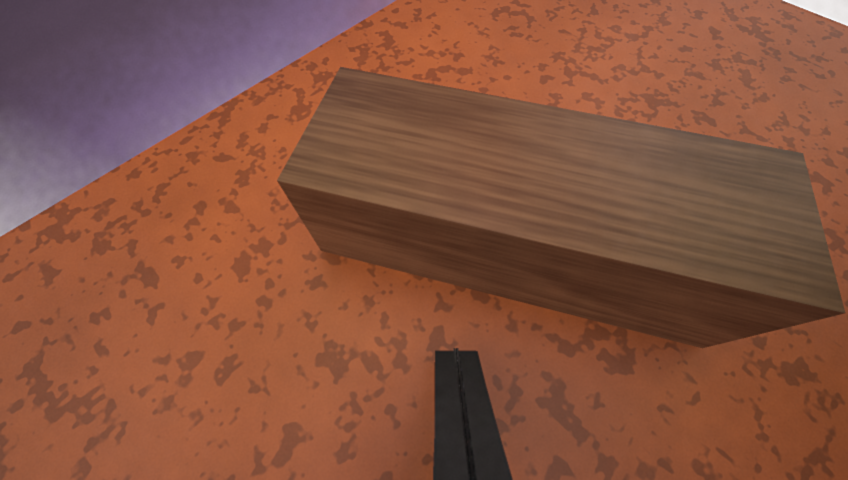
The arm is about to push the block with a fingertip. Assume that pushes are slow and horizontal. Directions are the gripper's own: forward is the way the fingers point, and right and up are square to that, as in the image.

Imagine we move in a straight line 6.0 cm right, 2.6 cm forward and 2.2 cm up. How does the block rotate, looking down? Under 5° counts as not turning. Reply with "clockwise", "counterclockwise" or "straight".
counterclockwise

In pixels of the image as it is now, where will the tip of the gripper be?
[612, 268]

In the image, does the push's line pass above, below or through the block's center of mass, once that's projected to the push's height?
Below it
